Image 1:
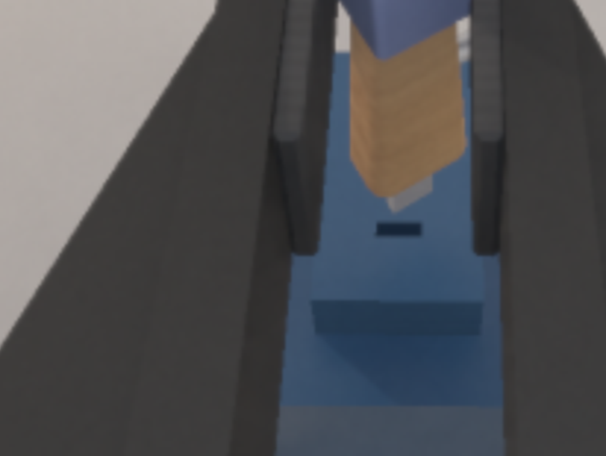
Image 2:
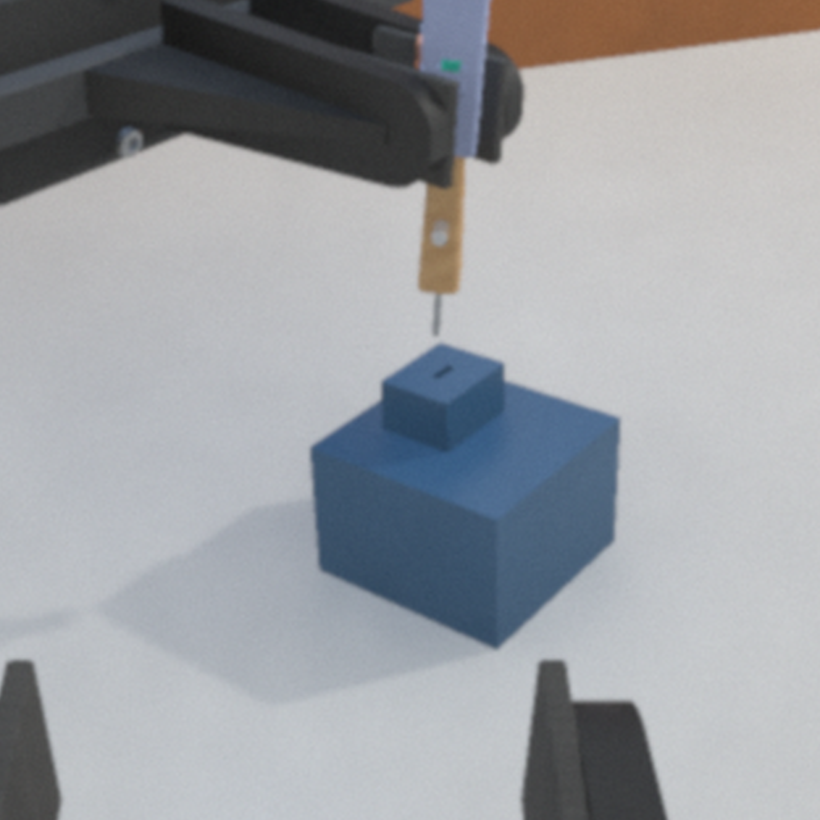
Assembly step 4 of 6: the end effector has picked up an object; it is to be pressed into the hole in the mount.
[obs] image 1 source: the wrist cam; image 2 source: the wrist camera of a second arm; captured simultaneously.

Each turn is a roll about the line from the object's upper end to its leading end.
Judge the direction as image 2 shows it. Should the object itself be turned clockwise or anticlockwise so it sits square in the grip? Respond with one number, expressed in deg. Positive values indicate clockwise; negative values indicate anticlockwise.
32
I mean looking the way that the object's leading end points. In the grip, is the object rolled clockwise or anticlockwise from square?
Anticlockwise
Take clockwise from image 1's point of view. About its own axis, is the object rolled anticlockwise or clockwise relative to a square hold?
Anticlockwise
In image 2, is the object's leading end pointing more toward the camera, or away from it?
Away
